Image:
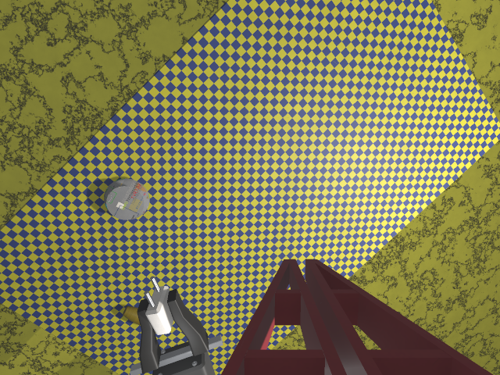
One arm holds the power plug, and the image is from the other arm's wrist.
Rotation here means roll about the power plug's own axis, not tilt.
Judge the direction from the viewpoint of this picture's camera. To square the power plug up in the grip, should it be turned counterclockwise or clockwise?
counterclockwise
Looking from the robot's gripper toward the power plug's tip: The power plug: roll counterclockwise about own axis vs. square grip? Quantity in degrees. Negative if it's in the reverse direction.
15
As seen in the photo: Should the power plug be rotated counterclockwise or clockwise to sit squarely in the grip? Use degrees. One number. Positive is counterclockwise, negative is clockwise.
15
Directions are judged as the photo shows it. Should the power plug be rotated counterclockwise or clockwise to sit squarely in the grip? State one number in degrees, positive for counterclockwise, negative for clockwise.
15
